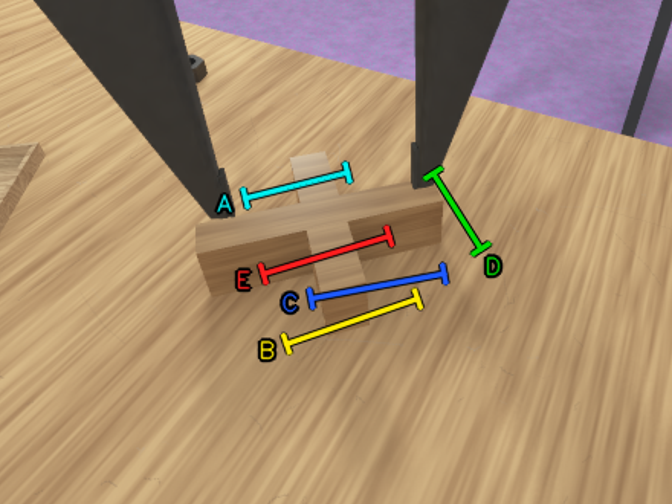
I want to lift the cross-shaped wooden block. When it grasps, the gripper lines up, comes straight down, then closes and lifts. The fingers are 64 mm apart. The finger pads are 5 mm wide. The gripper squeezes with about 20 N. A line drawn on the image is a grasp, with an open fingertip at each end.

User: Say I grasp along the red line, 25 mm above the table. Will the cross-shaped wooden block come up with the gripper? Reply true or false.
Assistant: true
